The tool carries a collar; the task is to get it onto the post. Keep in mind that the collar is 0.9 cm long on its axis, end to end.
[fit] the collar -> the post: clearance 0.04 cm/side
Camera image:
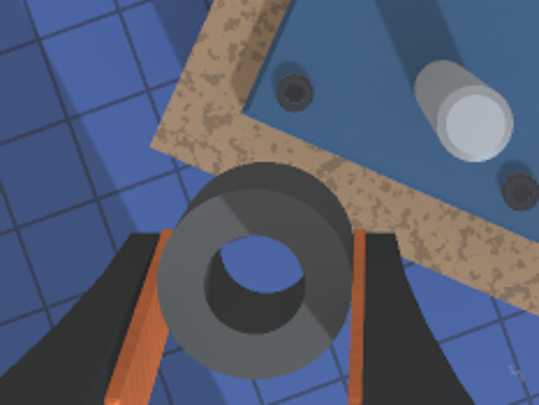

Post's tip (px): x=475, y=124
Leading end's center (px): x=266, y=248
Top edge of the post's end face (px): x=475, y=94
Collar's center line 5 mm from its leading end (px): x=260, y=267
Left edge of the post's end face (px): x=446, y=124
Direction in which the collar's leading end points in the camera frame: [0.00, -0.08, 1.00]
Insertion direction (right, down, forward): [-0.03, -0.01, 1.00]

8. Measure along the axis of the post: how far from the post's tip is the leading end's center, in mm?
Unclear when looking along the axis: probably 0 to 10 mm. A look from the side would help.
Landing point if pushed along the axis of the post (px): x=272, y=228
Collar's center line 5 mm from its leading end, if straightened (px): x=261, y=262

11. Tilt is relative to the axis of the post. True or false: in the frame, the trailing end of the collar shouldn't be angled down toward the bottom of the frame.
True

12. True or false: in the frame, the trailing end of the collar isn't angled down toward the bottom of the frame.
False

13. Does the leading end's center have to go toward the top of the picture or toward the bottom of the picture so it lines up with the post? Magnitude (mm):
Up, 10.0 mm

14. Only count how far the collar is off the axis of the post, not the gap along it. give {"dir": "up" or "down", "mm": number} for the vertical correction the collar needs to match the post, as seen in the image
{"dir": "up", "mm": 10.0}

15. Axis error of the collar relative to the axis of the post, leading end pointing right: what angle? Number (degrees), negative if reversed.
2
